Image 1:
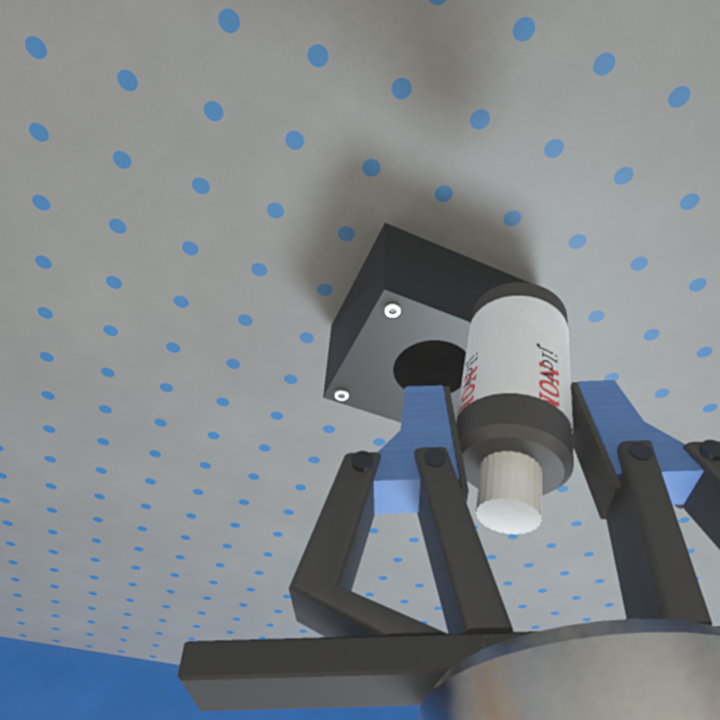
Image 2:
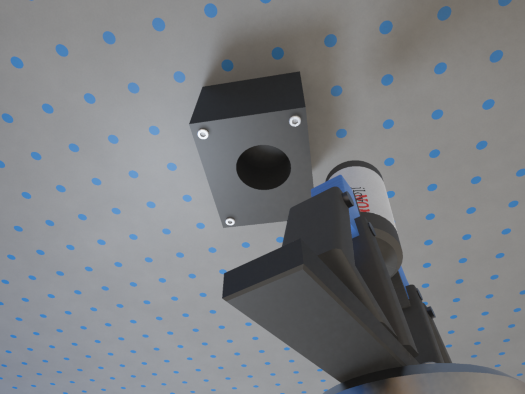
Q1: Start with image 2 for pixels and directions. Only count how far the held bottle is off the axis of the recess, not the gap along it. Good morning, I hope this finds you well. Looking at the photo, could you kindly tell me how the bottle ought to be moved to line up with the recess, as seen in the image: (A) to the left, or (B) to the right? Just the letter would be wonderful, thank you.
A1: A
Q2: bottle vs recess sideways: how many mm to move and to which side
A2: 42.3 mm, left
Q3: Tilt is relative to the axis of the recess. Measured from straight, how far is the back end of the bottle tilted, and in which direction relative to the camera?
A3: 10°, toward the camera
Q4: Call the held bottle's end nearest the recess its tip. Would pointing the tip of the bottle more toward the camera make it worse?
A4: No
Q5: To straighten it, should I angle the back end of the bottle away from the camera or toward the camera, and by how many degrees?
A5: Away from the camera, 10 degrees
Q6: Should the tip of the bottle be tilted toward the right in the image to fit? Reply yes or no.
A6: no
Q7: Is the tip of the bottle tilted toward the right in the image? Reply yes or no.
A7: yes
